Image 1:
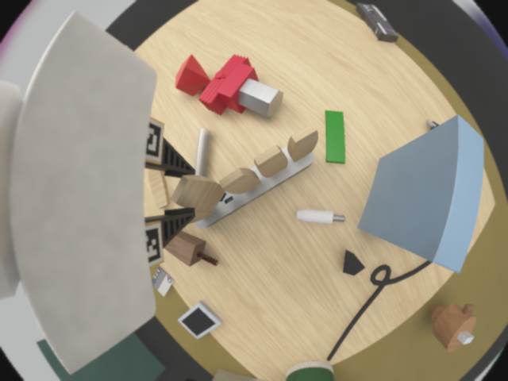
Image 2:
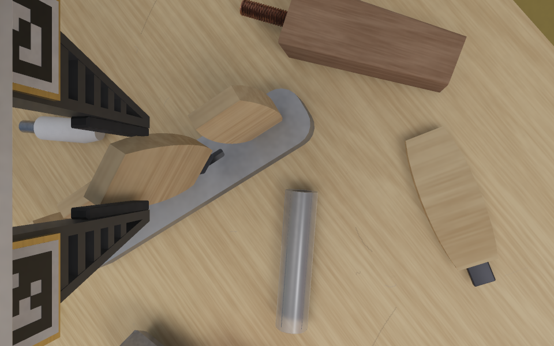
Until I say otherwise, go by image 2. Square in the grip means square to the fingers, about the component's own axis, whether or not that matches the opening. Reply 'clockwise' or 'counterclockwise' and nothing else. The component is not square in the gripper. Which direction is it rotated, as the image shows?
clockwise

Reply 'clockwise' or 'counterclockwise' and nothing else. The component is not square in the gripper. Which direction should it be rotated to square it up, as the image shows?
counterclockwise

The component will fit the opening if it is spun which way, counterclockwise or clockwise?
clockwise

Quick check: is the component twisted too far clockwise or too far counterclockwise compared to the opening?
counterclockwise

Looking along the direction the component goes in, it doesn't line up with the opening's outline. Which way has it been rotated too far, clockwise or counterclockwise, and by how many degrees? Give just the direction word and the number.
counterclockwise 28

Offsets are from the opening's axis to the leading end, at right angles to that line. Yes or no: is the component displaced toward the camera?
Yes

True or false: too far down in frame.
True

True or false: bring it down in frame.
False

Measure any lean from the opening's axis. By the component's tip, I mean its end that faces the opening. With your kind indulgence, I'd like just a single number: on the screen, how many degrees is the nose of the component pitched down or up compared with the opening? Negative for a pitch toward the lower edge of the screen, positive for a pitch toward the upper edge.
+2°
